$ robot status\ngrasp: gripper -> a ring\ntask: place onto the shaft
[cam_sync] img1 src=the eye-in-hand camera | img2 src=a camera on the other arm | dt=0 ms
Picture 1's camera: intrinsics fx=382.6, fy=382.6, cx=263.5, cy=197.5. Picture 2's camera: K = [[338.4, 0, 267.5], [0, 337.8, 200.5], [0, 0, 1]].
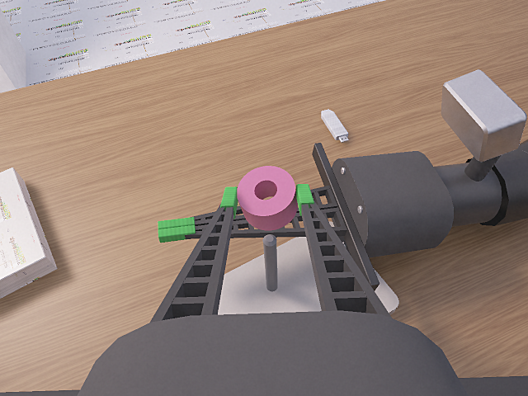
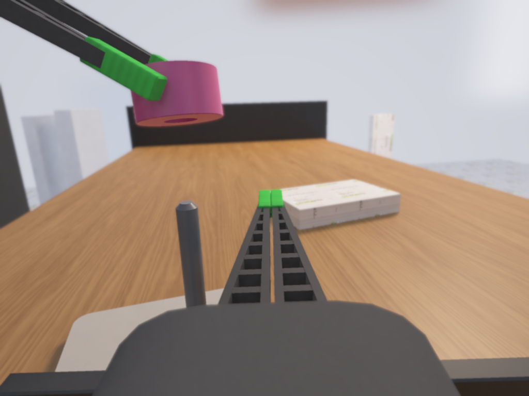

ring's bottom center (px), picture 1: (270, 206)
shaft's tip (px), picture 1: (269, 238)
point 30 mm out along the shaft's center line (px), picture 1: (268, 208)
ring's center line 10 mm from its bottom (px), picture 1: (267, 196)
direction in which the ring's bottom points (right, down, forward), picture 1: [0.15, 0.52, 0.84]
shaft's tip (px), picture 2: (186, 202)
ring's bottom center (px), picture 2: (180, 120)
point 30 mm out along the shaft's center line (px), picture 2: (178, 120)
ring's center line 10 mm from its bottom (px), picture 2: (176, 90)
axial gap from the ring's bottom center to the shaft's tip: 29.9 mm
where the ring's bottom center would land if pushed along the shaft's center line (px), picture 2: (188, 203)
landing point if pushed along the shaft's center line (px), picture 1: (271, 236)
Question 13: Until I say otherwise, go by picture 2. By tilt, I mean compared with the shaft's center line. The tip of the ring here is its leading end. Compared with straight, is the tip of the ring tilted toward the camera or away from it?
The tip is tilted 9° toward the camera.
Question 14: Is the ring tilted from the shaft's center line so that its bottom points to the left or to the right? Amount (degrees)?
3 deg right
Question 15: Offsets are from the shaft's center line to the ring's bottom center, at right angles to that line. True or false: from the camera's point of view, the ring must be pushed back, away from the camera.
True
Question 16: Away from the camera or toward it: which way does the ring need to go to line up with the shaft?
away
